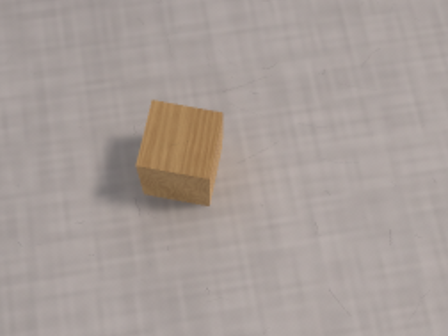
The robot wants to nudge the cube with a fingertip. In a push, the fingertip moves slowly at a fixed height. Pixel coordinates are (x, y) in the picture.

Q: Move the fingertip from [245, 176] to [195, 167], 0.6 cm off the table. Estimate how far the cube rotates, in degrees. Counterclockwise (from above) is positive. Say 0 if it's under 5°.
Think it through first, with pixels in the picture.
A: In the picture, it goes mostly left.
The center of mass is at [181, 155]. Projected to the push's height, it's at [183, 165].
The push's line passes through the center of mass.
Pushing left, through the center of mass, slides it with almost no turn.
Answer: 0
